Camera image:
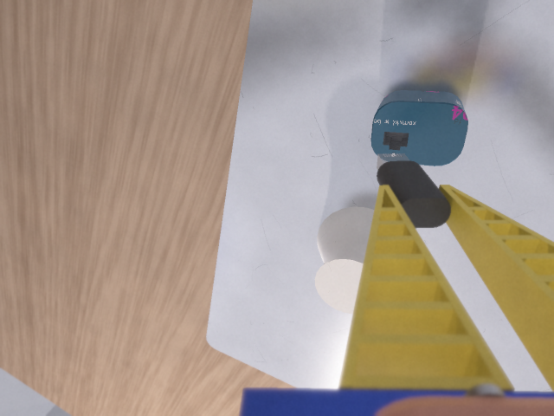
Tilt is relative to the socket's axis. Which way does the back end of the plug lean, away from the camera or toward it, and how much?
Toward the camera, 2 degrees.
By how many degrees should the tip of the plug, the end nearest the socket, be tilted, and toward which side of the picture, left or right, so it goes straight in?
17° to the right
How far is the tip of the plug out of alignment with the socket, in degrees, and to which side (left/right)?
17 degrees, left
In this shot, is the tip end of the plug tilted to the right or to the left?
It's tilted to the left.
